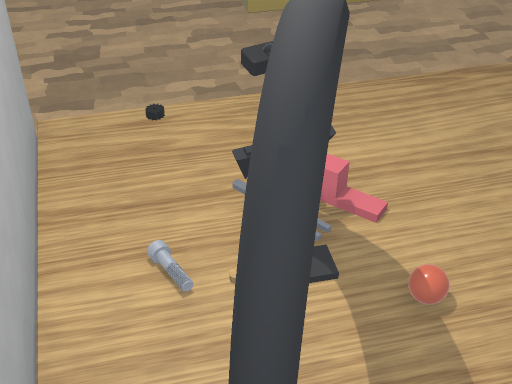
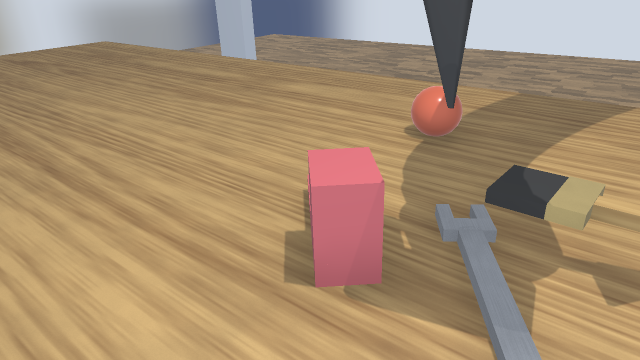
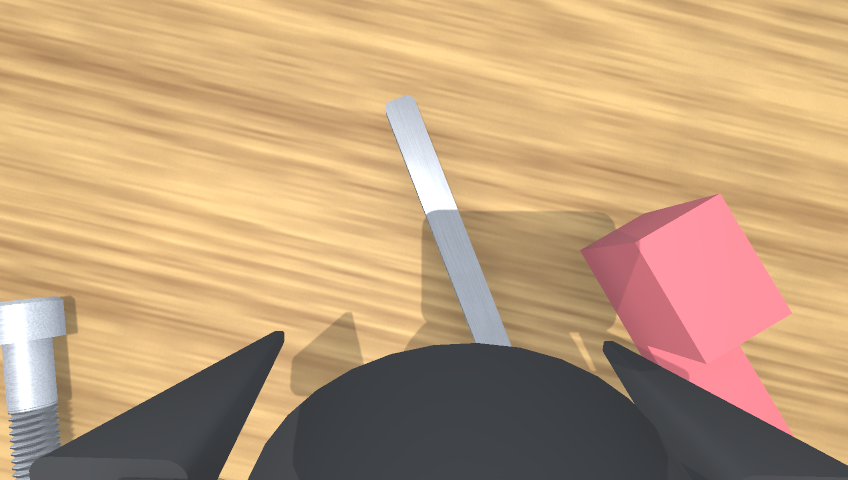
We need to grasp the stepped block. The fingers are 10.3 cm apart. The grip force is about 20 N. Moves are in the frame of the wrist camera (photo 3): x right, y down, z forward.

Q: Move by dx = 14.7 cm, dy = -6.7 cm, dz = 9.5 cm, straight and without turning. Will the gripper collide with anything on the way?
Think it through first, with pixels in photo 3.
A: Path of the gripper's tip: (444, 341) to (725, 173)
Height above the table: 10.2 cm to 1.4 cm
After 7.2 cm, a finger hits the stepped block at (716, 266).
Answer: Yes.
